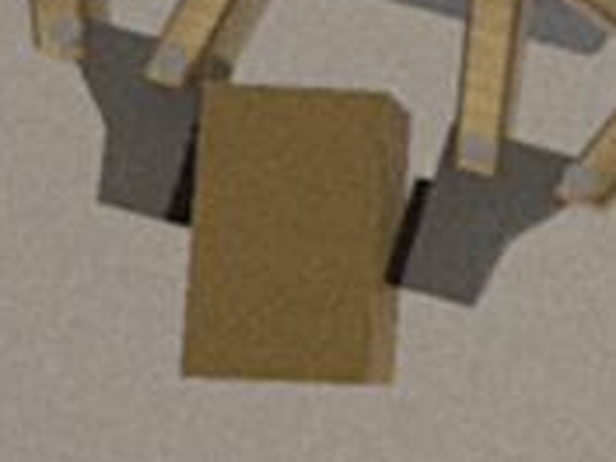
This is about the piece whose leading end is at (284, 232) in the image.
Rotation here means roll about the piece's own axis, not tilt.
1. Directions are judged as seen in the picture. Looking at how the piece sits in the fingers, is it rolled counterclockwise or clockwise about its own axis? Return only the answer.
counterclockwise
